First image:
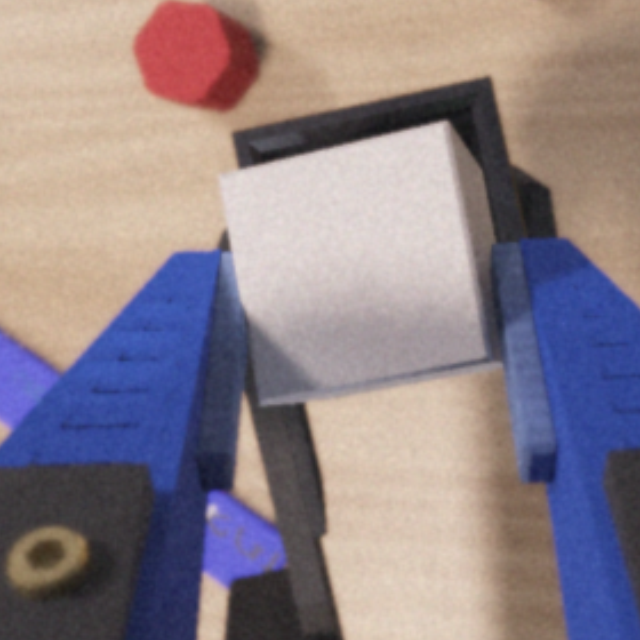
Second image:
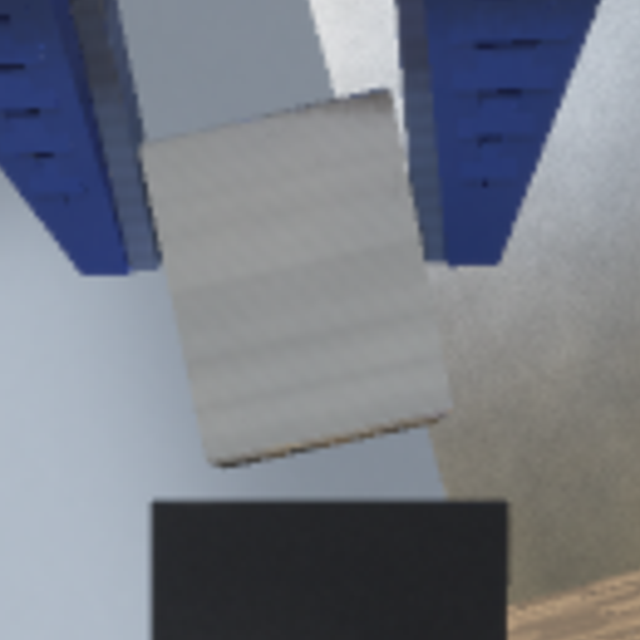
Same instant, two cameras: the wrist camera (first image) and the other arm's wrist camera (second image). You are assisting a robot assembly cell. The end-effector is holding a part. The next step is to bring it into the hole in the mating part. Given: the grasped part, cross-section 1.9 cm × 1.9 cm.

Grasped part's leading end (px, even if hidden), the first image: (405, 287)
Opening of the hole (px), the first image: (388, 231)
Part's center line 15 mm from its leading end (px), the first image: (374, 275)
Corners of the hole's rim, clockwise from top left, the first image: (259, 149), (471, 103), (519, 314), (304, 360)
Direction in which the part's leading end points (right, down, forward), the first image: [0.24, 0.01, 0.97]
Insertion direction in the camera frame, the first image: [0.04, 0.06, 1.00]
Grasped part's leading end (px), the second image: (329, 443)
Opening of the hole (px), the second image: (324, 500)
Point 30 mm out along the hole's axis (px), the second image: (325, 129)
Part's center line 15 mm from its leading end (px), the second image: (291, 255)
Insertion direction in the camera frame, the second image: [0.00, 0.99, 0.14]
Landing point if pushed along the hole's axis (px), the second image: (329, 499)
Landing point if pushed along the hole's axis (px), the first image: (404, 293)
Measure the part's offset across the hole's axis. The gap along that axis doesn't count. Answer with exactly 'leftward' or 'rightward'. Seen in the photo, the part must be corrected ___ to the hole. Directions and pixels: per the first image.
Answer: leftward
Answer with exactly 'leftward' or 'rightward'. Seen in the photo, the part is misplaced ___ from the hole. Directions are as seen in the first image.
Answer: rightward
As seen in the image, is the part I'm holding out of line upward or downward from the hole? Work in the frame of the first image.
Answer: downward
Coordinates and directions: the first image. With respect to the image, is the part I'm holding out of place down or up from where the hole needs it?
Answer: down
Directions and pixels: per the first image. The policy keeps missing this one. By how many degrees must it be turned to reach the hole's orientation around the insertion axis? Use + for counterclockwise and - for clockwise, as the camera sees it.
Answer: 1.8°
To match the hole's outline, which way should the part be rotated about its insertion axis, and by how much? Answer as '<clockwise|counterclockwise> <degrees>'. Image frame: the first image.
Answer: counterclockwise 1.8
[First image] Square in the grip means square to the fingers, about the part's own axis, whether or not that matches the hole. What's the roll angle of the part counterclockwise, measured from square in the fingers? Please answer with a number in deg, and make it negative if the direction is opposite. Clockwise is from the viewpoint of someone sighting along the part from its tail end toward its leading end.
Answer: 8.8
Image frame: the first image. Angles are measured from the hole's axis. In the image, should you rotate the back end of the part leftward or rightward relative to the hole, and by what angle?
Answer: Rightward, 11.6°
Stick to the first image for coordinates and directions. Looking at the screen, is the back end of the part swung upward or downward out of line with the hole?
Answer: downward
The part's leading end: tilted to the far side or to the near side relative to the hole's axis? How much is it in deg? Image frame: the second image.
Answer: Far side, 0.8 degrees
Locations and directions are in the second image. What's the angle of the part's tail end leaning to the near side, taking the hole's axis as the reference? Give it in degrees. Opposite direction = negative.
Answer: 0.8
